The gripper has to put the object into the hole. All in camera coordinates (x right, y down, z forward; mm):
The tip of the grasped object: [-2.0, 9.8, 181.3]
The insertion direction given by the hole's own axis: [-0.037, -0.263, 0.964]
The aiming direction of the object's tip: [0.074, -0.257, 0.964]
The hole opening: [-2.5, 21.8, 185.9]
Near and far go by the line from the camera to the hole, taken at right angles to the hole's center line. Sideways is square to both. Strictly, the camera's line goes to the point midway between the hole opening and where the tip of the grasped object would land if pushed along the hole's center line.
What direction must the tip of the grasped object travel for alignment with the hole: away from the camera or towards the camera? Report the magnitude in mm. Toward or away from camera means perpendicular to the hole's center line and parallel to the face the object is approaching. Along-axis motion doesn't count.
Away, 13 mm
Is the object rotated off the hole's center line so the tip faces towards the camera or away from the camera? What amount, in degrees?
Away, 0.7 degrees
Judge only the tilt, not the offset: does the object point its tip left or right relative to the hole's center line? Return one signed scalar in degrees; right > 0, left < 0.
6.3
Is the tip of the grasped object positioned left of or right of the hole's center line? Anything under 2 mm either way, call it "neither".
neither
